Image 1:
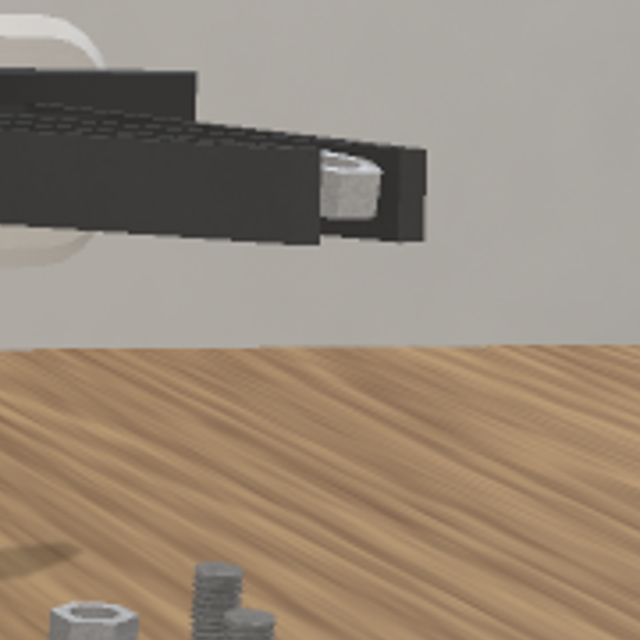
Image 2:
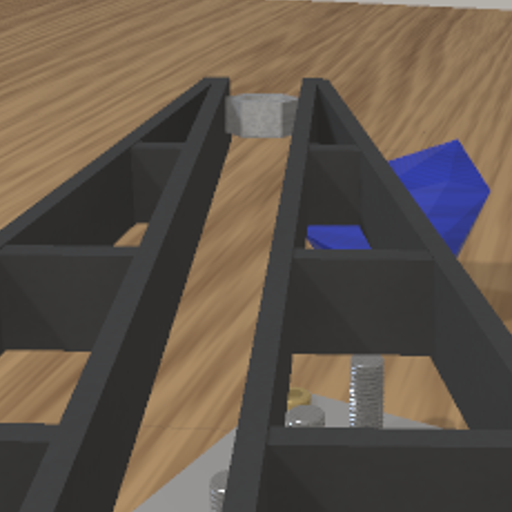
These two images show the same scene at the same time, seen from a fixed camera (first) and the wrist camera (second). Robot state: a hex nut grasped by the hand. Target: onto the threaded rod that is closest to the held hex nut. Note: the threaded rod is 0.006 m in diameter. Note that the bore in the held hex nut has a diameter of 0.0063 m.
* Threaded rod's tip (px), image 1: (250, 615)
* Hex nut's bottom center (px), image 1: (326, 208)
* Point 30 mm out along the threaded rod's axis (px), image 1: (268, 345)
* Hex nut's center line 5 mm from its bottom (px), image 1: (332, 162)
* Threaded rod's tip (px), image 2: (306, 413)
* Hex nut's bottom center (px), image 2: (262, 133)
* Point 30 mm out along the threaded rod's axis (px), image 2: (306, 229)
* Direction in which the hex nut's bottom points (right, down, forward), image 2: [-0.02, 0.99, 0.16]
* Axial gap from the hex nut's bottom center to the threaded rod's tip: 44.6 mm
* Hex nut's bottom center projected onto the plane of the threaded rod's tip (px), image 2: (265, 412)
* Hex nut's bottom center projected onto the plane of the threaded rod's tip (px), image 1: (297, 609)
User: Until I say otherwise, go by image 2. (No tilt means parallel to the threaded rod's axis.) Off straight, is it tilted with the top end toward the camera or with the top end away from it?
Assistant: Top away
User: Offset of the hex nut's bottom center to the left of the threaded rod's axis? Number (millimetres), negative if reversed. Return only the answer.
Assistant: 6.3
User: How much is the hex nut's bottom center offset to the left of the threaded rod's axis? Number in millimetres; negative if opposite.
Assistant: 6.3
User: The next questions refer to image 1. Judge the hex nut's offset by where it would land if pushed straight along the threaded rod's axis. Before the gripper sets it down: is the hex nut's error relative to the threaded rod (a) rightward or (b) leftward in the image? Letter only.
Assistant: a
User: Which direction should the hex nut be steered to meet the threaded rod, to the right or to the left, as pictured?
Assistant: It should be steered to the left.
